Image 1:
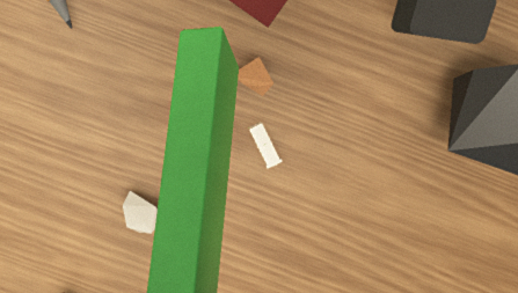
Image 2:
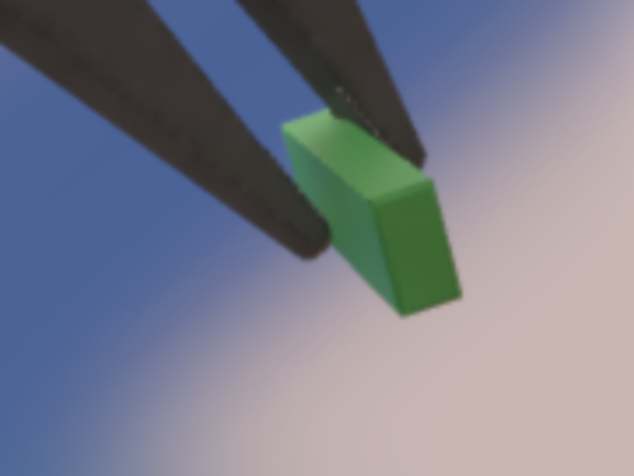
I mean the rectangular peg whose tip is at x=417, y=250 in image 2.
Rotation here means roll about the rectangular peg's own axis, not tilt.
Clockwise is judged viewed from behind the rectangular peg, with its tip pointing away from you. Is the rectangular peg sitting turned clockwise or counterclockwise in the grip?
Counterclockwise
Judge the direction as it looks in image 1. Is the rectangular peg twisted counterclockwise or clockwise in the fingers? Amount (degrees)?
Counterclockwise, 18°
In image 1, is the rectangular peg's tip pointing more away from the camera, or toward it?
Away
